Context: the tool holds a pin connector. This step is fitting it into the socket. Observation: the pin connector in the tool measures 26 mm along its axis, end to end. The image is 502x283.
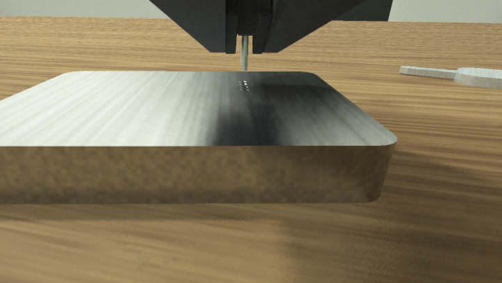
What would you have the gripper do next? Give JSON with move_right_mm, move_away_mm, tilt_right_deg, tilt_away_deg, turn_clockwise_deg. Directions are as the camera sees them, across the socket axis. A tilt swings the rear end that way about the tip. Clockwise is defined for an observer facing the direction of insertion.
{"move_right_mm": 0.0, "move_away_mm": -0.2, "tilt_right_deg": 0, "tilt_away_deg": 0, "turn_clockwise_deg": 0}
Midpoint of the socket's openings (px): x=243, y=85
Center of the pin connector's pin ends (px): x=243, y=67
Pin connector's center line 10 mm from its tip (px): x=245, y=12
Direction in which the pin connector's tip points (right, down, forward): [0.00, 0.86, 0.52]
